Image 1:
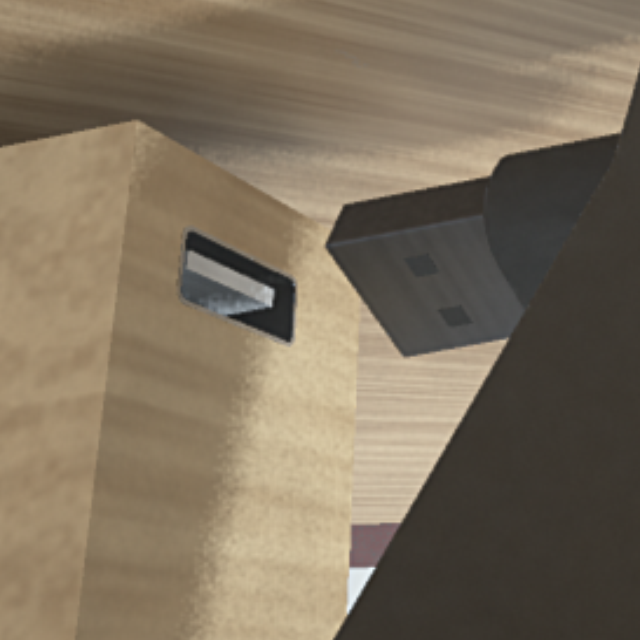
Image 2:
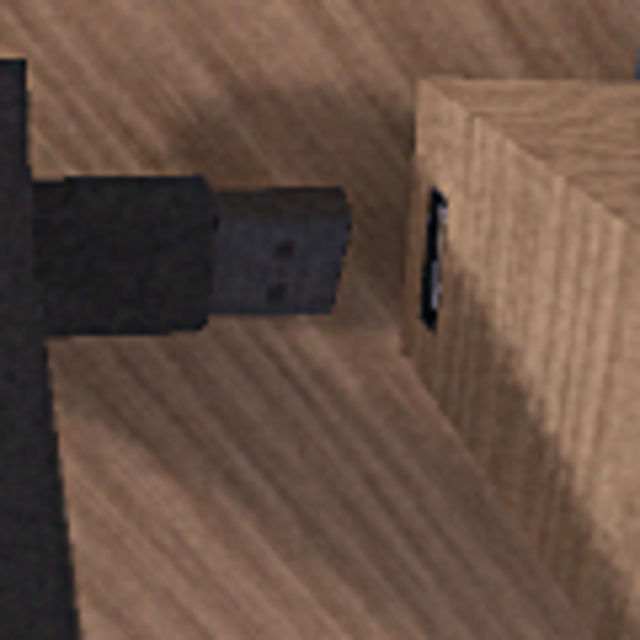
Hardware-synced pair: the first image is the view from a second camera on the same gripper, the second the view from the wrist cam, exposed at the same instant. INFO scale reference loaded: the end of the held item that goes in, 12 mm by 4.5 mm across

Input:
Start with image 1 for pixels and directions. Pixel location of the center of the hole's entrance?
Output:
(241, 288)
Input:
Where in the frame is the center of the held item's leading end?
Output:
(372, 283)
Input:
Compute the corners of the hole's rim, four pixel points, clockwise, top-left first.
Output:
(186, 228), (295, 281), (291, 344), (179, 297)
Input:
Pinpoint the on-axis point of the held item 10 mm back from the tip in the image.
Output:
(503, 258)
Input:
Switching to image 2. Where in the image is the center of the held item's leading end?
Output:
(338, 252)
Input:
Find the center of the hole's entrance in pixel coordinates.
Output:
(433, 261)
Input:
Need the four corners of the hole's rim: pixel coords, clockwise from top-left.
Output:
(430, 186), (447, 202), (434, 335), (419, 316)
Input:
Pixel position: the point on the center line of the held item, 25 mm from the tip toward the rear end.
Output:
(57, 258)
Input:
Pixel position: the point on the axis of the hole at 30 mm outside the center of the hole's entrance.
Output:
(105, 263)
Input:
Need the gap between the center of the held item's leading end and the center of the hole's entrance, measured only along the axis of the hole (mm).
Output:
9.3 mm
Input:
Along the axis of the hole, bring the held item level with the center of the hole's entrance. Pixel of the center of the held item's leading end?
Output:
(437, 251)
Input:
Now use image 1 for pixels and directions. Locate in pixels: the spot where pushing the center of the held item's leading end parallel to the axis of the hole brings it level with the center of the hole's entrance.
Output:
(251, 306)
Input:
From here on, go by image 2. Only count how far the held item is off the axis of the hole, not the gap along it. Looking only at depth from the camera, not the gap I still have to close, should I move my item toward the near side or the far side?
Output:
Toward the far side.
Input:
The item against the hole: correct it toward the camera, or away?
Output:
away
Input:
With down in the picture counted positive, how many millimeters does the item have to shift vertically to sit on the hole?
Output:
0.9 mm
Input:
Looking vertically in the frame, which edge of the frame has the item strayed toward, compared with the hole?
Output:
The top edge
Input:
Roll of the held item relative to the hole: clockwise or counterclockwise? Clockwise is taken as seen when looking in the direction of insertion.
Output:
clockwise
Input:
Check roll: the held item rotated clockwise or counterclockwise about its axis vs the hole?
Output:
clockwise
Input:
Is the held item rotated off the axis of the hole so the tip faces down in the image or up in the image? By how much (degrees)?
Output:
up, 1°
